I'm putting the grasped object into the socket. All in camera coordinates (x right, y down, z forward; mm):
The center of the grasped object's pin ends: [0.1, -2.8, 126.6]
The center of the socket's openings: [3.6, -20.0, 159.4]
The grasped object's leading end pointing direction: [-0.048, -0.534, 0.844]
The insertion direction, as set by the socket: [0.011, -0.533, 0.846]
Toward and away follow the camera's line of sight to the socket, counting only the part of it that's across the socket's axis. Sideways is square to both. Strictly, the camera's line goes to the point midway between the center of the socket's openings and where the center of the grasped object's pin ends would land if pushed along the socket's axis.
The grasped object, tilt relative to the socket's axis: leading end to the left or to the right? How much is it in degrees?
3° left
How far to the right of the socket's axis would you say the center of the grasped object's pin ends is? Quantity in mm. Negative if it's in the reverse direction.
-3.1
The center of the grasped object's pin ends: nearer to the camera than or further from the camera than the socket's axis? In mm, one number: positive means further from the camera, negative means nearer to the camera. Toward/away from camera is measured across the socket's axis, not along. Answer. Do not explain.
-3.0
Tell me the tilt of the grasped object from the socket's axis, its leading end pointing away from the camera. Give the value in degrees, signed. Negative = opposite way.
0
